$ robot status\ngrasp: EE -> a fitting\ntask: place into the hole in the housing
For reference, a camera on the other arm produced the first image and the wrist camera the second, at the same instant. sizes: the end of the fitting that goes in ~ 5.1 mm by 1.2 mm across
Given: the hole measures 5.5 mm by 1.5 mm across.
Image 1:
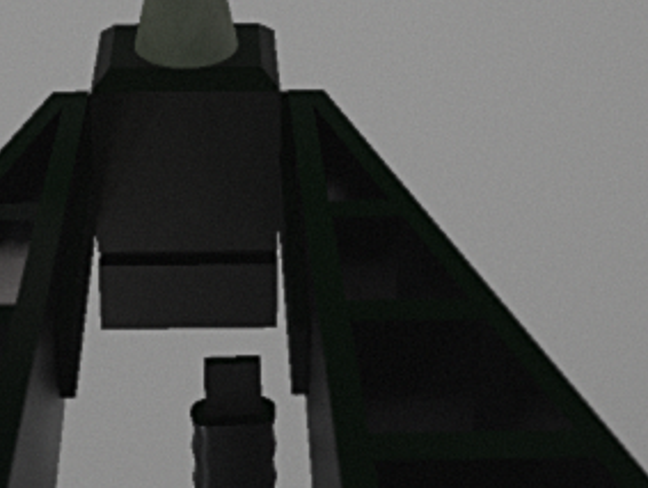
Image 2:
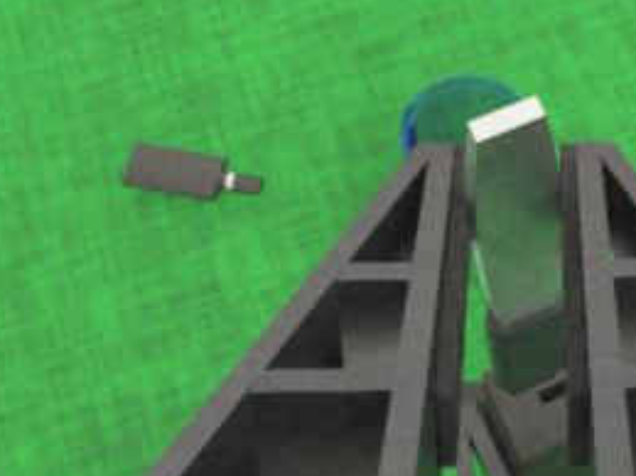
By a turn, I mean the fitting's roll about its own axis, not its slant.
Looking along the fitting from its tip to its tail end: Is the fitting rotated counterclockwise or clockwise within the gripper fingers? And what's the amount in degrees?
23 deg clockwise
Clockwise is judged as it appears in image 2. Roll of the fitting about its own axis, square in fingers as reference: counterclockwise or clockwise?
counterclockwise
